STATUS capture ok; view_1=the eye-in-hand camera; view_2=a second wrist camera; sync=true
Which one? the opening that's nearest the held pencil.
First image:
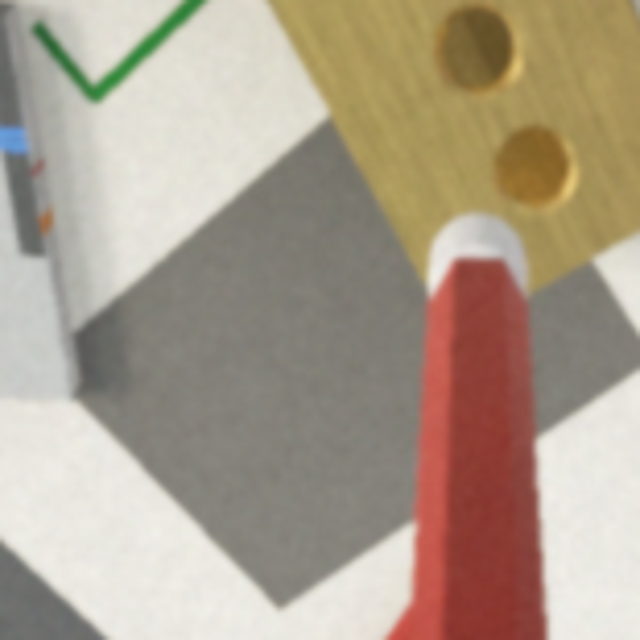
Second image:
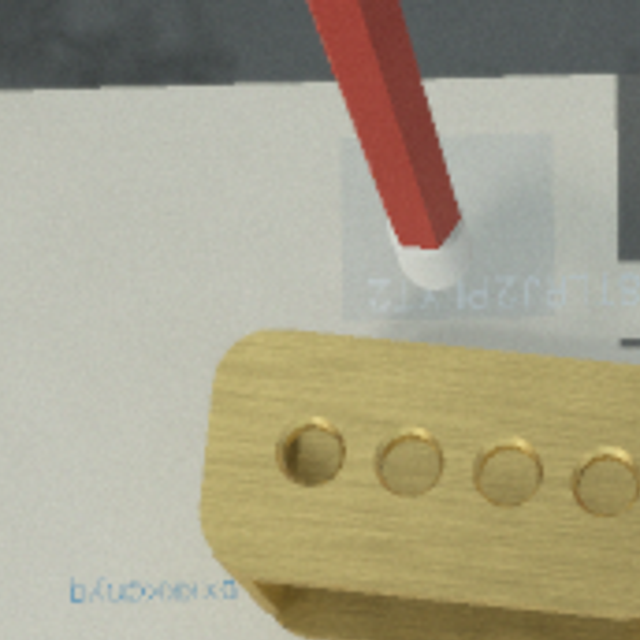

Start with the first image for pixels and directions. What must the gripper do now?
It's lined up and straight, so slide it straight in.
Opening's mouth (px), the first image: (478, 53)
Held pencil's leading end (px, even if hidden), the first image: (478, 260)
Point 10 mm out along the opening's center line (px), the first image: (478, 74)
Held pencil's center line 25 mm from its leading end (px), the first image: (478, 372)
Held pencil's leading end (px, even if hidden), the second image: (436, 256)
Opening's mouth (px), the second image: (507, 471)
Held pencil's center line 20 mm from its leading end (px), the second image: (407, 168)
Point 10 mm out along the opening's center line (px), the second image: (500, 449)
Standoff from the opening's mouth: 73.2 mm
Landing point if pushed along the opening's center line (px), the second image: (507, 472)
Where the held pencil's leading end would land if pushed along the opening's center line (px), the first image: (478, 53)
